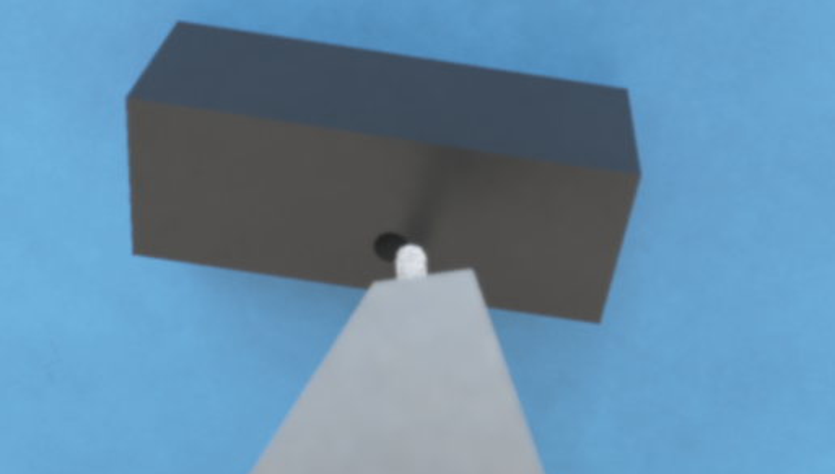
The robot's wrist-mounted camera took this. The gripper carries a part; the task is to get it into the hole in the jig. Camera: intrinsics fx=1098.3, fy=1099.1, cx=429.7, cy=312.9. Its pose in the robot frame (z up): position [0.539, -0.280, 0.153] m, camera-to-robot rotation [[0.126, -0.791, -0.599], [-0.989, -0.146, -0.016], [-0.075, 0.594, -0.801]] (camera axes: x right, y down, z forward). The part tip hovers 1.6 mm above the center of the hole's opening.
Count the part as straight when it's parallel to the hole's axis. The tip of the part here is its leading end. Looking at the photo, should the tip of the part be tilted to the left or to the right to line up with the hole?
To the right.
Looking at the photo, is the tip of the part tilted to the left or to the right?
To the left.
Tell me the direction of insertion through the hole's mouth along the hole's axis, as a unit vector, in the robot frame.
[0.00, 0.00, -1.00]
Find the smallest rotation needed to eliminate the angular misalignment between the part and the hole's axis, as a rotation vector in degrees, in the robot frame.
[-6, -8, 0]
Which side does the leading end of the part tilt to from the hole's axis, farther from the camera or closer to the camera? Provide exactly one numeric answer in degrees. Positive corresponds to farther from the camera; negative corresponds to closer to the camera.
8
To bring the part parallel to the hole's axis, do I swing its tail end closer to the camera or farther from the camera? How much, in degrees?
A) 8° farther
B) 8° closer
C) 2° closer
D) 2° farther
A
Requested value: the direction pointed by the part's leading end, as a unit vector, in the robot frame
[-0.14, 0.10, -0.99]
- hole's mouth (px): (391, 247)
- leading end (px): (410, 257)
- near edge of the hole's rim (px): (393, 232)
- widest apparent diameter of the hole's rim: 36 px
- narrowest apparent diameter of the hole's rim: 29 px
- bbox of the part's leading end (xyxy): [396, 244, 424, 270]
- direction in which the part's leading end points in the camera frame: [-0.04, -0.49, 0.87]
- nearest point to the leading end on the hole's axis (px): (390, 253)
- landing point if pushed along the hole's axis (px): (411, 251)
